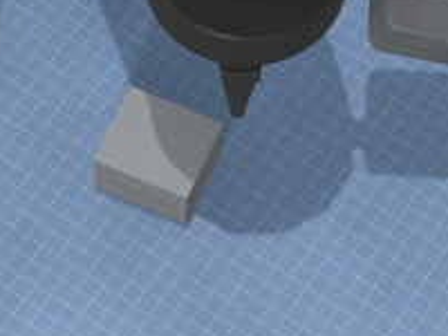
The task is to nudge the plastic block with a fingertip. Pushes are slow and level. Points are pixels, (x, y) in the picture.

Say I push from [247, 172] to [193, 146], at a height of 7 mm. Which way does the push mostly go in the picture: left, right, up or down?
left

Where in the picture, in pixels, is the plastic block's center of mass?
[158, 156]

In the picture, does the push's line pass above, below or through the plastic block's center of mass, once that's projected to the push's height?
Above it

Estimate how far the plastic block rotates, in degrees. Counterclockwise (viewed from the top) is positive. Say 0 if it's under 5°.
23
